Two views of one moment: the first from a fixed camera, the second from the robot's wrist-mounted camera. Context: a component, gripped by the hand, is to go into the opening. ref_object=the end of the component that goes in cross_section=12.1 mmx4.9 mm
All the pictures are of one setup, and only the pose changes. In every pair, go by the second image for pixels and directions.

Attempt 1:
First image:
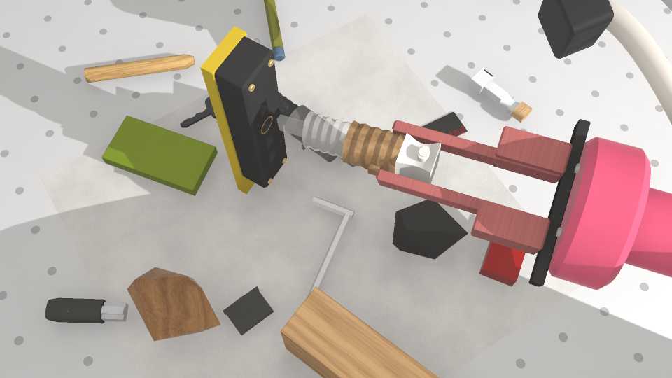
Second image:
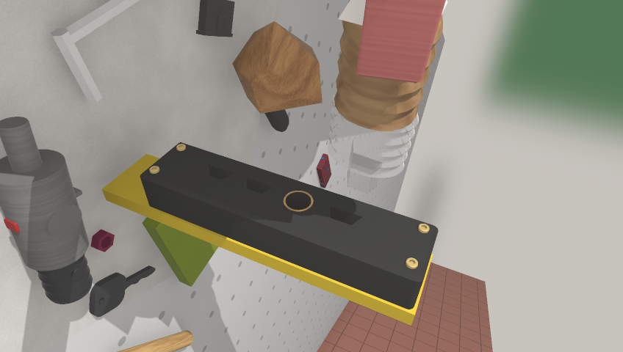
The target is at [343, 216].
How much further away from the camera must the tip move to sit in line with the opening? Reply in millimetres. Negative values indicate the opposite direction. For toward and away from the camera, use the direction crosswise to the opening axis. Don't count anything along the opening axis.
-3.6

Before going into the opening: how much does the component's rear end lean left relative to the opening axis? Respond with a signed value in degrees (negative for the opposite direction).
-2
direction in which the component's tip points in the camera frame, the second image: [-0.02, 0.62, 0.79]

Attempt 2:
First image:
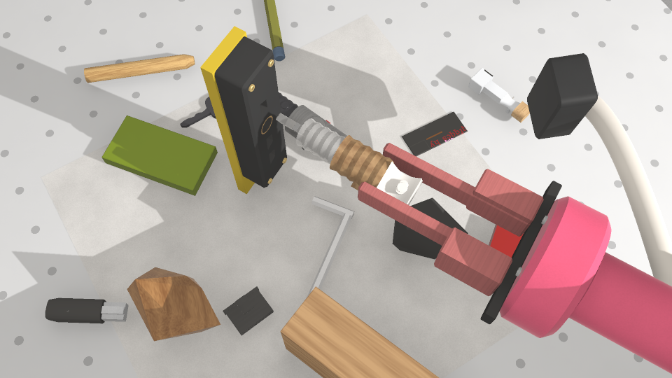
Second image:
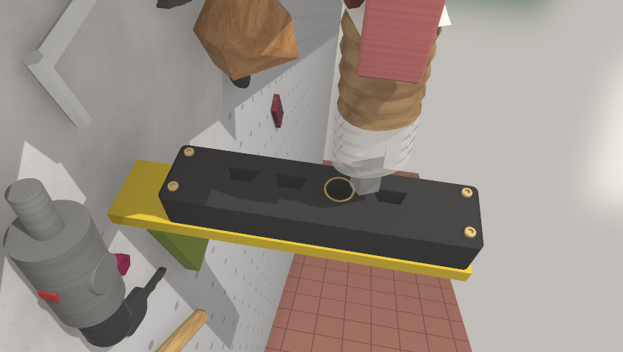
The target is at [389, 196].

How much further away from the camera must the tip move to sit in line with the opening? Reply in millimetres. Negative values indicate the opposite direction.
5.1

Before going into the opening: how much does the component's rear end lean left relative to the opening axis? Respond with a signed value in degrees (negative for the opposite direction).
3
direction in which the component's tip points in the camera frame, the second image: [0.02, 0.63, 0.77]
